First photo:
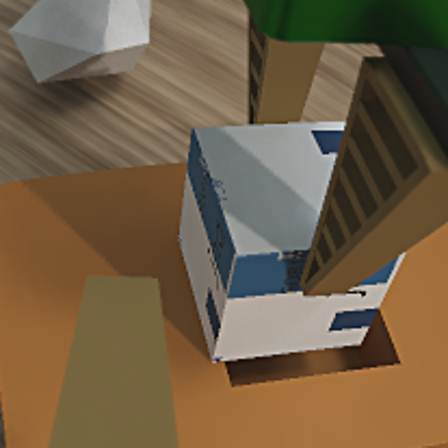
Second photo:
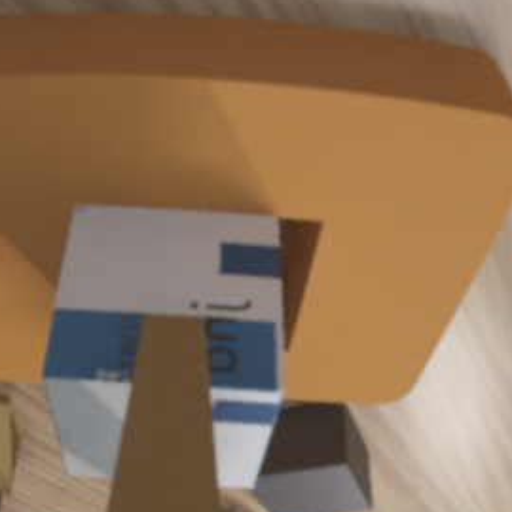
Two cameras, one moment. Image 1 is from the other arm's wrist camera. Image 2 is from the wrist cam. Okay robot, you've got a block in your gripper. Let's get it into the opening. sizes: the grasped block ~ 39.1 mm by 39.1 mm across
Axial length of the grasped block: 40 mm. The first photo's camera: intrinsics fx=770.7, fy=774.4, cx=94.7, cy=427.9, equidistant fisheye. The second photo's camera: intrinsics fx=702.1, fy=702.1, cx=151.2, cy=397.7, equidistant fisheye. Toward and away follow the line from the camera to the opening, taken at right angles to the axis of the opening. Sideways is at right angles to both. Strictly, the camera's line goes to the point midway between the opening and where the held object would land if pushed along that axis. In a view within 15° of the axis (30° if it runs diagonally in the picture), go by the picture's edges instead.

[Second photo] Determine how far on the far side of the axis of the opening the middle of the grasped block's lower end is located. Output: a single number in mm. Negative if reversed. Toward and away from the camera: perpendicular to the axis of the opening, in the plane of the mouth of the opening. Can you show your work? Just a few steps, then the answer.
The second photo: leading end at (174, 274), opening at (202, 286)
The first photo: leading end at (267, 290), opening at (293, 299)
Let g be the gap along the axis, d the offset away from the second photo's camera, and s the offset to the right in the second photo
s ≈ -6.2 mm
In the second photo it looks -2.4 mm out along the axis: 0.77 g + 0.64 d + 0.02 s = -2.4
In the first photo it looks 0.0 mm out along the axis: 0.63 g - 0.66 d + 0.41 s = 0.0
Solving: g = 0.1 mm, d = -3.7 mm
Answer: -3.7
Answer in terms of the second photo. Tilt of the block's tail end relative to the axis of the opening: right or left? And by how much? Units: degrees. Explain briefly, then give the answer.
Leading end at (174, 274)
10 mm back along its center line: (171, 310)
If it were straight, that would be at (171, 310)
The difference has a component of 0.0 px right
At about 4.87 px/mm, that's 0.0 / 4.87 = 0.0 mm
Its tail end leans asin(0.0 / 10) = 0° that way
Answer: 0°
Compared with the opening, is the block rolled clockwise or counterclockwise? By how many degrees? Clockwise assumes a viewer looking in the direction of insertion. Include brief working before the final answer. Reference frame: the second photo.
Across its leading end, its midline runs from (85, 269) to (263, 280)
Matched to the opening, that would run from (85, 269) to (263, 279)
So it's rolled about 0°
Answer: 0°
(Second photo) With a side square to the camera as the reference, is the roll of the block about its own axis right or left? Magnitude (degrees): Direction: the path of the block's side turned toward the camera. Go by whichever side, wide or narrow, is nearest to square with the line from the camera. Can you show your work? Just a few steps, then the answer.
Across its leading end, its midline runs from (85, 269) to (263, 280)
Square to the camera, that would run from (85, 267) to (263, 281)
So it's rolled about 1° left
Answer: 1° left
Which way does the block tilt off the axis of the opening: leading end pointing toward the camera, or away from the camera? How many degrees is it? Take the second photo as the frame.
0°
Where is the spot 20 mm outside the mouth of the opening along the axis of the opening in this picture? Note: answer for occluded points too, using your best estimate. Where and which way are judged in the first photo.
(310, 250)
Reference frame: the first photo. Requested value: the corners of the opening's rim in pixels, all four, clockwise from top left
(189, 241), (344, 227), (401, 363), (231, 387)
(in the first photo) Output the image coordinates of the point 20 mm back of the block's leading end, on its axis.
(282, 239)
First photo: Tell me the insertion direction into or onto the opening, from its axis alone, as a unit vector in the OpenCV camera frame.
[0.01, 0.45, 0.89]
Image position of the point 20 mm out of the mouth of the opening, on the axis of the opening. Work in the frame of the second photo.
(198, 362)
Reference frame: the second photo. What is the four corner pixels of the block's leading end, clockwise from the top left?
(77, 205), (275, 217), (252, 332), (91, 322)
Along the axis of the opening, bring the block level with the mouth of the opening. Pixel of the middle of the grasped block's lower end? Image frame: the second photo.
(174, 273)
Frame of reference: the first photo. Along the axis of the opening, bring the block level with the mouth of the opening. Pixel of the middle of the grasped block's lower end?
(267, 290)
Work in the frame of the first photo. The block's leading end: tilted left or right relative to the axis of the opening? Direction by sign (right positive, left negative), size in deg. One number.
0
